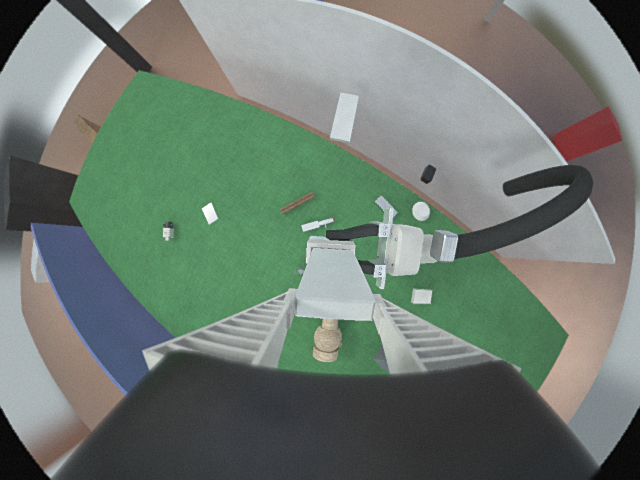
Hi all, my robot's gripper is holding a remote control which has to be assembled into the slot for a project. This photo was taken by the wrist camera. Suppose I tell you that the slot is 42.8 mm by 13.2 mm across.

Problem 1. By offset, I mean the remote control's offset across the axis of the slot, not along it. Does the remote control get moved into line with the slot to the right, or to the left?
left
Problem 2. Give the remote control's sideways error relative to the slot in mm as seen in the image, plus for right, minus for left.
+2.0 mm
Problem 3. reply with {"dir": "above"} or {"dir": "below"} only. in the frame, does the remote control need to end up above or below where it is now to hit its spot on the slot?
{"dir": "below"}
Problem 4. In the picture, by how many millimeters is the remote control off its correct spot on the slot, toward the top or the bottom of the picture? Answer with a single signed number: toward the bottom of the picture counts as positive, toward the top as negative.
-2.7 mm
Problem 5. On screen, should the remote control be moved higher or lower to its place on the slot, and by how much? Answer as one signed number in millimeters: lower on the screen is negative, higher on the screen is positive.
-2.7 mm
